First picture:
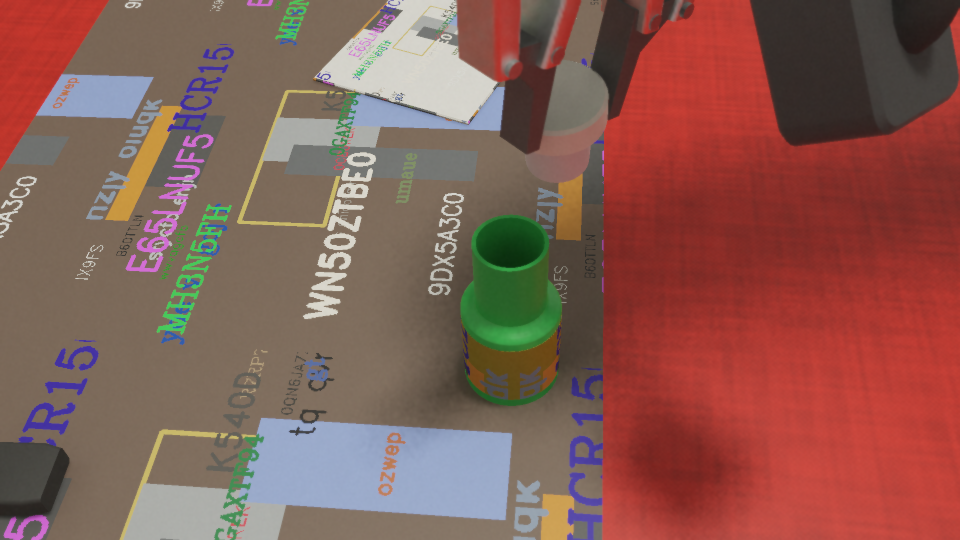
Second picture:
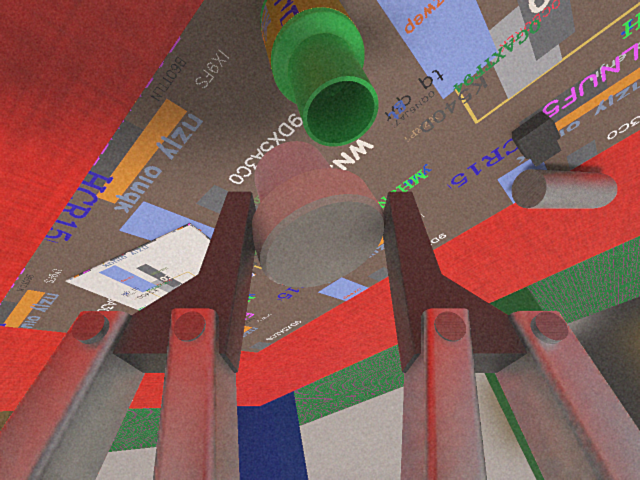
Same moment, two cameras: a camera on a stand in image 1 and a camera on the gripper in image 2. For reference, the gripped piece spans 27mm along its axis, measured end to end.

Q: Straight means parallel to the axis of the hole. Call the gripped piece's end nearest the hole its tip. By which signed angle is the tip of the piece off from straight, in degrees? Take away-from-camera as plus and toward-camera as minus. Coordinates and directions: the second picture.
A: +2°

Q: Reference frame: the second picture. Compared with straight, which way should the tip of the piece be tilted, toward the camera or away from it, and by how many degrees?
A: Toward the camera, 2°

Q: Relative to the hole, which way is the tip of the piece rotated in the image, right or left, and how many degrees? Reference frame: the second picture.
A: Left, 8 degrees

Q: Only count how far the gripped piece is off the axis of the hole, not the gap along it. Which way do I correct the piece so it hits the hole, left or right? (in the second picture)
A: right

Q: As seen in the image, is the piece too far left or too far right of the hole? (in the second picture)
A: Too far left

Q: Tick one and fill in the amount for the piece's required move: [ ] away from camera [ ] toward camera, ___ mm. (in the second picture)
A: Away from camera, 5 mm

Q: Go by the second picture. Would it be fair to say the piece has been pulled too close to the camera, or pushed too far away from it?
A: pulled
